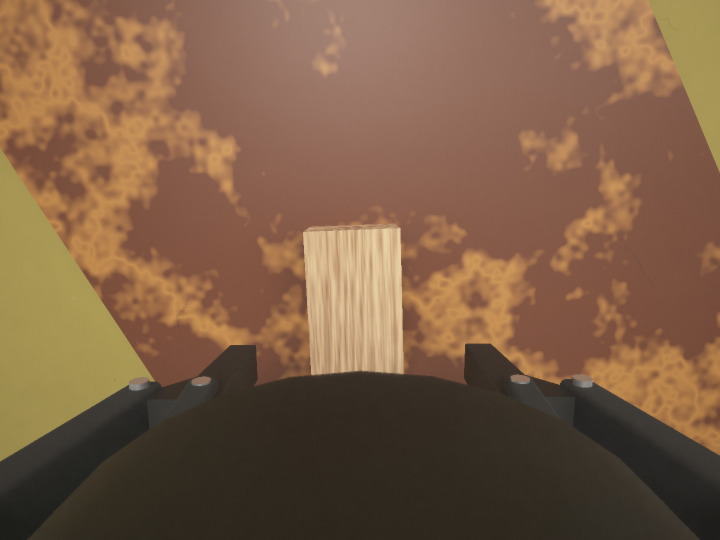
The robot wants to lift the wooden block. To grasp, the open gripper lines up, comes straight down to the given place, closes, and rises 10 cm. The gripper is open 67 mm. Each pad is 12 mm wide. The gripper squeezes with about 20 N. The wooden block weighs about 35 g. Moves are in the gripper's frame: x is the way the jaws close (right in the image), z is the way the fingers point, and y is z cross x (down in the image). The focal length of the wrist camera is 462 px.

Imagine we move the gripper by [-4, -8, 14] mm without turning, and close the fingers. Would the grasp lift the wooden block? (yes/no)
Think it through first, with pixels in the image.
Open fingertips: [251, 326] and [443, 325]
Their height above the table: 28 mm
Way in: clear.
Between the pads: nothing. They close 4 mm short of it.
Answer: no

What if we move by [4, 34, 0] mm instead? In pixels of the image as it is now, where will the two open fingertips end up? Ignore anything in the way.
[274, 460] and [474, 459]
